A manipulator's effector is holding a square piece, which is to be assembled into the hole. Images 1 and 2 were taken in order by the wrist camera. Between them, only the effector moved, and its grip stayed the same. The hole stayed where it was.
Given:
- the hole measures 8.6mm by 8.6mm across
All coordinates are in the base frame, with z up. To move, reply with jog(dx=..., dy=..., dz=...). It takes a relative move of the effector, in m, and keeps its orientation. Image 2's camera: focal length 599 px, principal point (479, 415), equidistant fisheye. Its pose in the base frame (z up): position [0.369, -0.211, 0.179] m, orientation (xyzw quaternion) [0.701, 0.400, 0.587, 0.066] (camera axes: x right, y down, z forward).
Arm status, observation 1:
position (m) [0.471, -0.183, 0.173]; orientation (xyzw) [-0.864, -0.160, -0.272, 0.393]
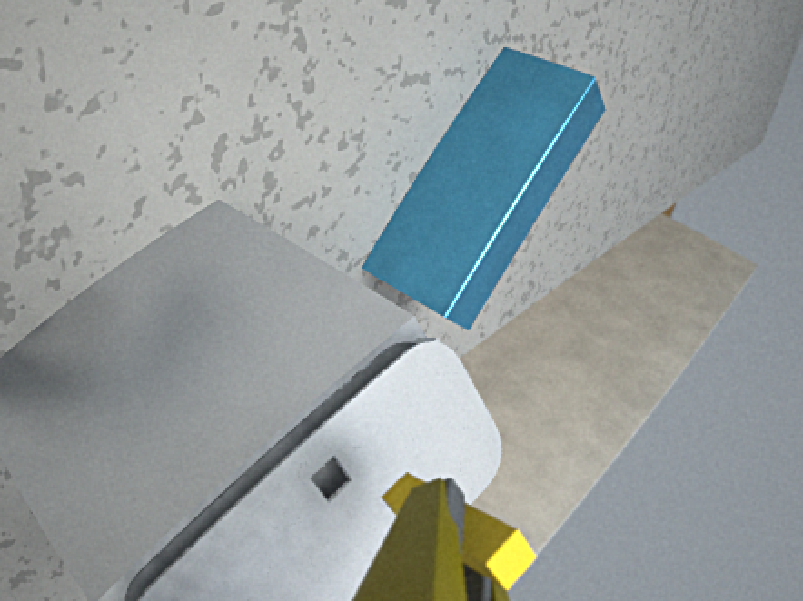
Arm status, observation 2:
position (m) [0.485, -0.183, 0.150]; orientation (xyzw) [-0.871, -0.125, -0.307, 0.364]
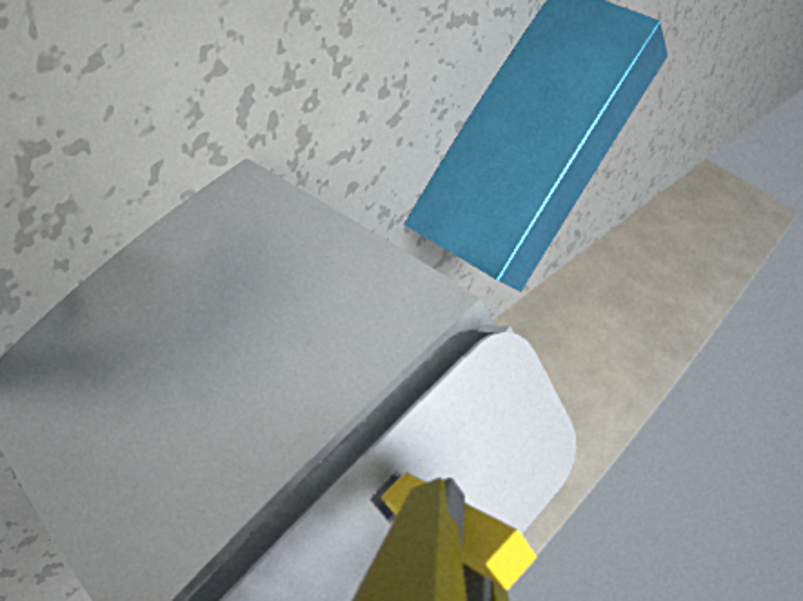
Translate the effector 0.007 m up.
jog(dx=0.000, dy=0.000, dz=0.007)
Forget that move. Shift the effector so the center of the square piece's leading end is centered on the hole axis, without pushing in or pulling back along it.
jog(dx=0.000, dy=-0.001, dz=0.000)
